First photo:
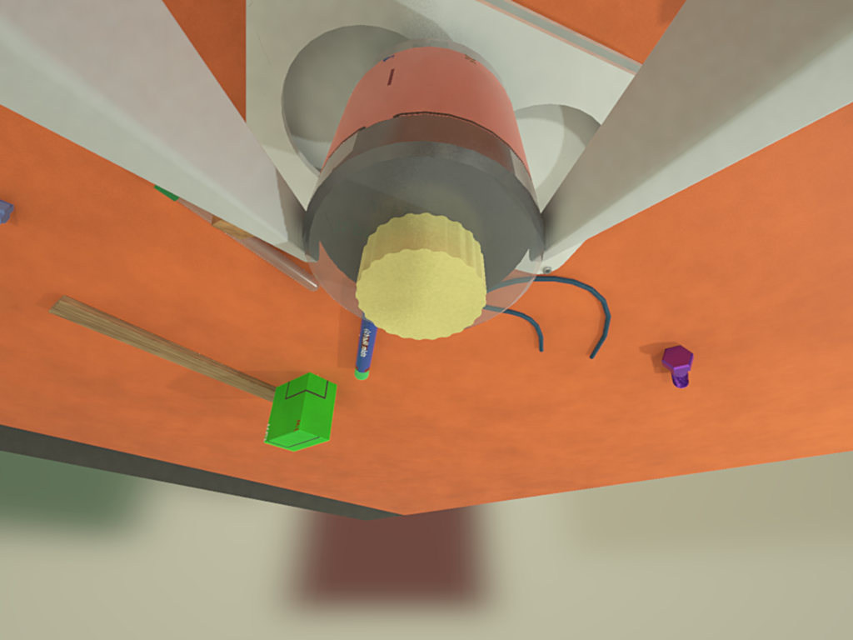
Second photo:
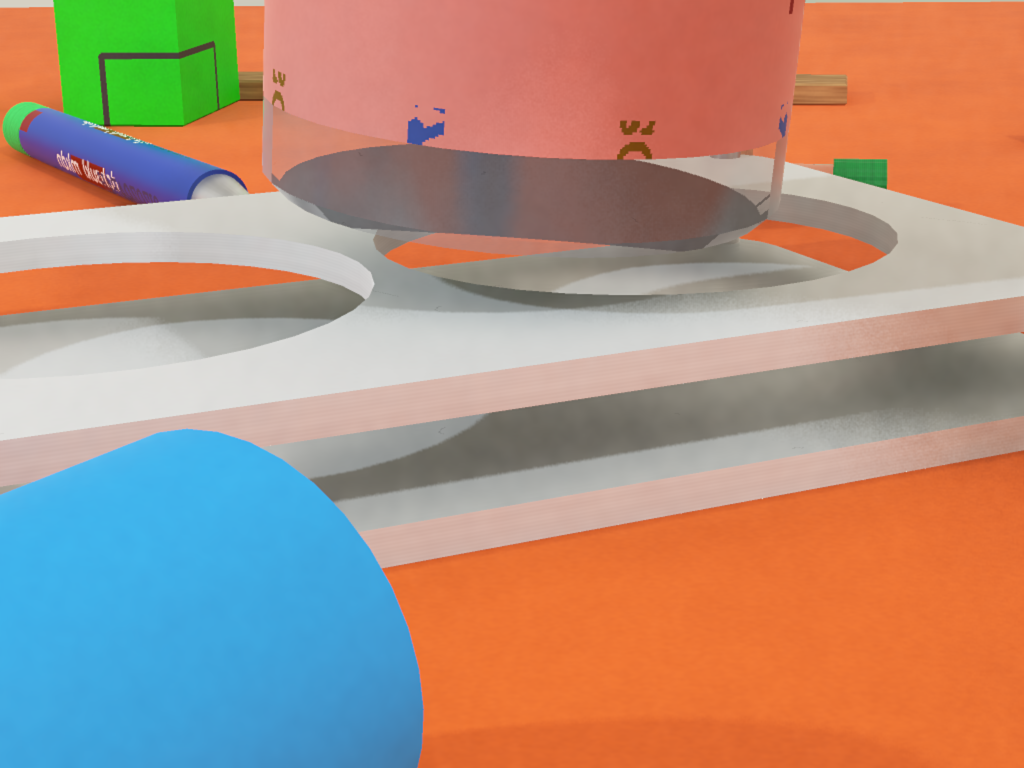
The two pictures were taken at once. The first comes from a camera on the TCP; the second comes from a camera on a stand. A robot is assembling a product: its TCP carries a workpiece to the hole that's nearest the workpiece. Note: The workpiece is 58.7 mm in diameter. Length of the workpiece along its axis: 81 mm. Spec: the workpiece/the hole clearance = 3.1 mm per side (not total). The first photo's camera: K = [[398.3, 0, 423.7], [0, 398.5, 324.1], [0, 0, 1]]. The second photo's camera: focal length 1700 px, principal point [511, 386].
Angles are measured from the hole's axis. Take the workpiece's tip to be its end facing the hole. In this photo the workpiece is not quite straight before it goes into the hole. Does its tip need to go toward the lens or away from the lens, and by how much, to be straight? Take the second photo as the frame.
Toward the lens, 2°
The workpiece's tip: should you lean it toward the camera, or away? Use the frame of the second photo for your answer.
toward
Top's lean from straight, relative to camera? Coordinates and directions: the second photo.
2° toward the camera.
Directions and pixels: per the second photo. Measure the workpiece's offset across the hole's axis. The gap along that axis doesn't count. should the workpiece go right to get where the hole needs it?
yes
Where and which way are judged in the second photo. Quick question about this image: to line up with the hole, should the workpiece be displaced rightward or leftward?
It should be displaced rightward.
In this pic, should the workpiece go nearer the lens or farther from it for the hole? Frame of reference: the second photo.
Farther
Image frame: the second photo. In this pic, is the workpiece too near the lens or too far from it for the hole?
Too near
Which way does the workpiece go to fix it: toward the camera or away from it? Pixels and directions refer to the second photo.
Away from the camera, 17.1 mm.
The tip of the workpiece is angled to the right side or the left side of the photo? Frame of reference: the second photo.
It is angled to the left side.
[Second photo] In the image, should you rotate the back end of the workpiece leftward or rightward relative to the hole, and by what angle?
Leftward, 5°
